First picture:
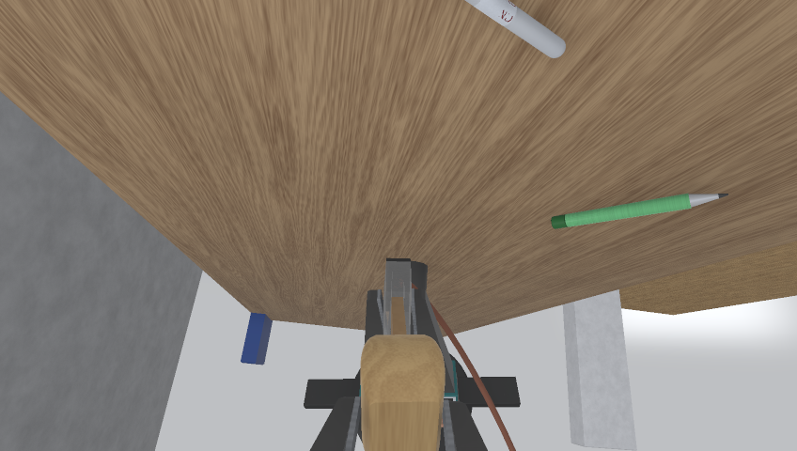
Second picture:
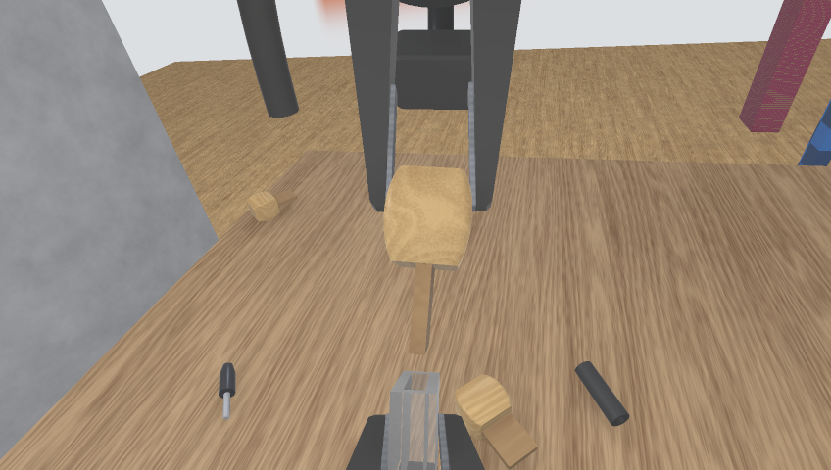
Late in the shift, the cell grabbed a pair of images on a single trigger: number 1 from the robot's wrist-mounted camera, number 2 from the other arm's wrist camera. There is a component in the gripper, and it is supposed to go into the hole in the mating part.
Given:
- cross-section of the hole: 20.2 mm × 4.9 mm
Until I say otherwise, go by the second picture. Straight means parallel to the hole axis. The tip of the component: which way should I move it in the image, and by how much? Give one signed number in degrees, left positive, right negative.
-3°
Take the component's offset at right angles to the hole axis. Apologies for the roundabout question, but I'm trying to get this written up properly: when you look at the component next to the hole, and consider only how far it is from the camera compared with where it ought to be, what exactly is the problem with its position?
It's too far from the camera
